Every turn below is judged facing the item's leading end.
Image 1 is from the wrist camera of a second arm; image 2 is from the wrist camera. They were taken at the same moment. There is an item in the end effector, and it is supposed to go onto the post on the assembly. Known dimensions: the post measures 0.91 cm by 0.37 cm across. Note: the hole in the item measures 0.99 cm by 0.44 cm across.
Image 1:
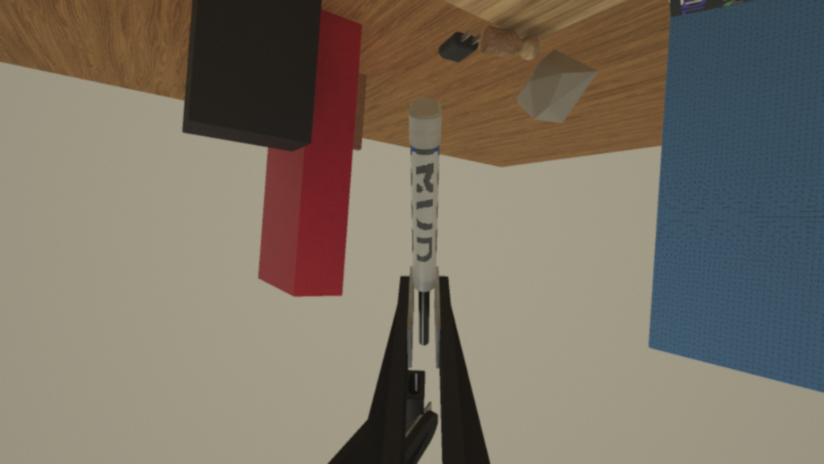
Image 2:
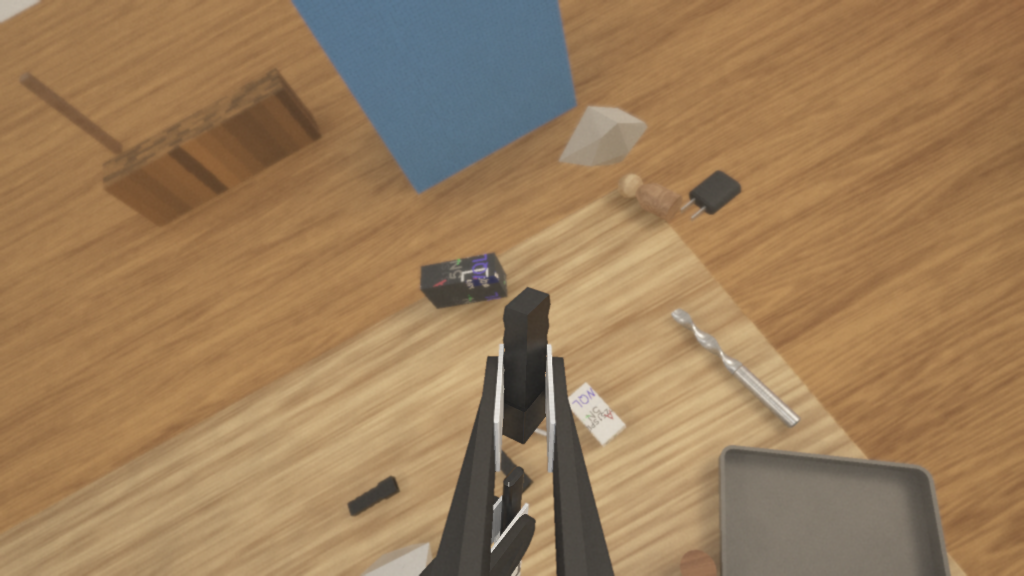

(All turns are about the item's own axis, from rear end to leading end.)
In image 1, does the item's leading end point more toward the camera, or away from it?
Toward
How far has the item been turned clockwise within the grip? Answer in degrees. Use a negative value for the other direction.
-30.3
